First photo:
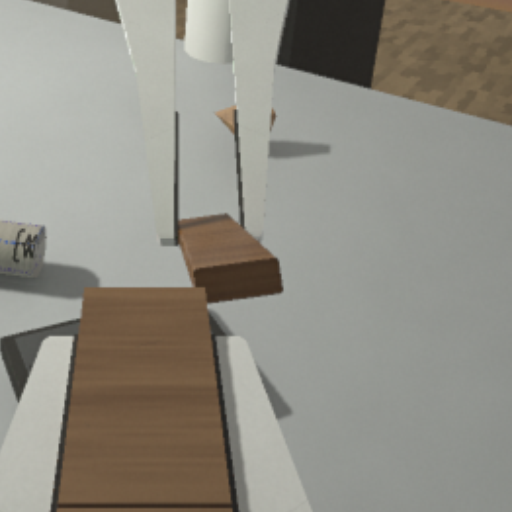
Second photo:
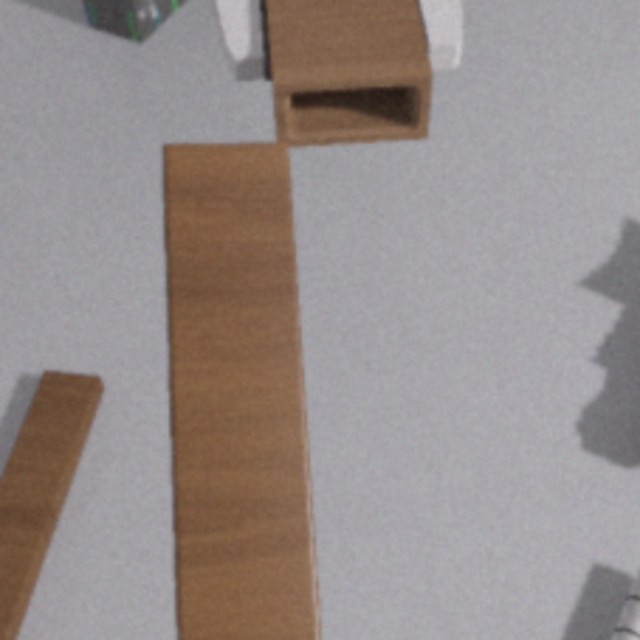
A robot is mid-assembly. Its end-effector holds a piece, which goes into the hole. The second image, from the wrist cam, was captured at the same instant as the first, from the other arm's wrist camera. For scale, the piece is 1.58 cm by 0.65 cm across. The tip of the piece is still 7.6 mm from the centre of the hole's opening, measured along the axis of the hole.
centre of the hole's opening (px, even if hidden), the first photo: (144,315)
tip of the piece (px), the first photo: (238,281)
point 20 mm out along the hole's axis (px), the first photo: (144,249)
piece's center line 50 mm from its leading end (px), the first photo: (214,244)
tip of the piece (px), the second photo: (224,151)
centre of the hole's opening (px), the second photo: (352,112)
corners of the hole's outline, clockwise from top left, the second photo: (289,96), (416,88), (413,128), (291,136)
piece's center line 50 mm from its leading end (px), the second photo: (244,562)
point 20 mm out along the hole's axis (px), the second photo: (369,223)
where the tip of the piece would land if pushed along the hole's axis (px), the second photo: (223,112)
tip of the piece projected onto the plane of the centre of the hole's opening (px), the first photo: (243,307)
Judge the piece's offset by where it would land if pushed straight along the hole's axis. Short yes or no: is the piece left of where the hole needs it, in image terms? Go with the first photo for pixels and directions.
No
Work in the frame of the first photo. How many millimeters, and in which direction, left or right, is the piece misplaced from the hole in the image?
17.1 mm, right
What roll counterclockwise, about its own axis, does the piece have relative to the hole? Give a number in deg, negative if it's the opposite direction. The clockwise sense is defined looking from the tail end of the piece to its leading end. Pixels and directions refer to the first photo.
-8
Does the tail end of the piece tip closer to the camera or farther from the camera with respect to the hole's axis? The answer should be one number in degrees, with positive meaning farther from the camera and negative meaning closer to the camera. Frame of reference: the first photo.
26
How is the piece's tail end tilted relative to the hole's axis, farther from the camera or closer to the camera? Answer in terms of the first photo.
farther
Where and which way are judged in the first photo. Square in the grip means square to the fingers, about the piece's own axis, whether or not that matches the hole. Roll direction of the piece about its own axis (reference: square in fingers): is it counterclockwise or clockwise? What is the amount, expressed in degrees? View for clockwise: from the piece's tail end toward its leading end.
clockwise, 6°
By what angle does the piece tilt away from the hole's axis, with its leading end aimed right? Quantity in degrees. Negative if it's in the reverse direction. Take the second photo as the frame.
1
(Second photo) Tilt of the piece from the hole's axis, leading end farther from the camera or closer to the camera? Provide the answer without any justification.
closer
